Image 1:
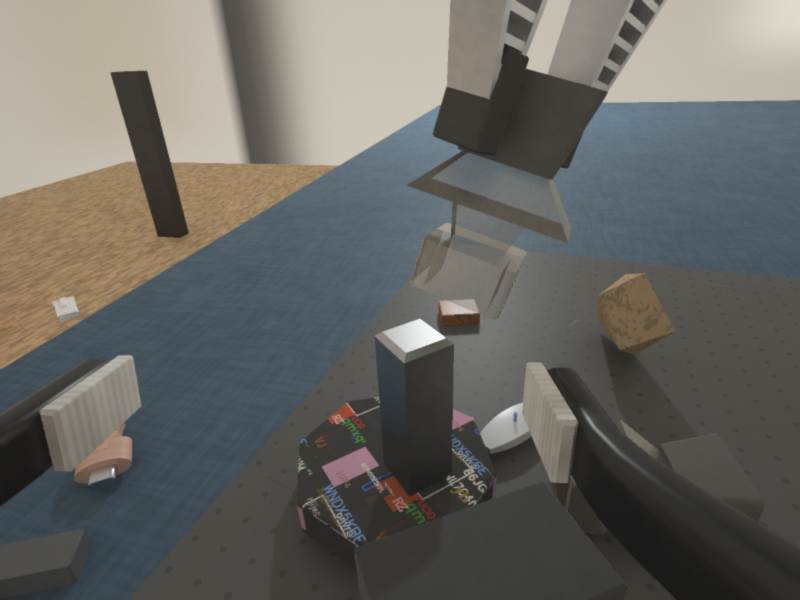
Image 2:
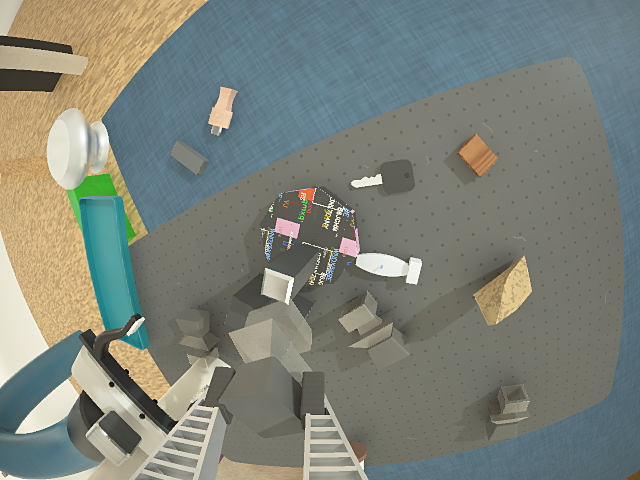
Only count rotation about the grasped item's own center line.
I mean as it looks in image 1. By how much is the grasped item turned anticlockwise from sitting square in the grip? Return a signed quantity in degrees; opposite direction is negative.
+25
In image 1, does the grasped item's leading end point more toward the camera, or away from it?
away
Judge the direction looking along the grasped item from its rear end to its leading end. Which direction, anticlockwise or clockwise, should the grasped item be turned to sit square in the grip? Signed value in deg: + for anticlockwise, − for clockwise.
-25
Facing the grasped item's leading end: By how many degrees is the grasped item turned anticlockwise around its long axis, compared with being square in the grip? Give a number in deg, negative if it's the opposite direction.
-25
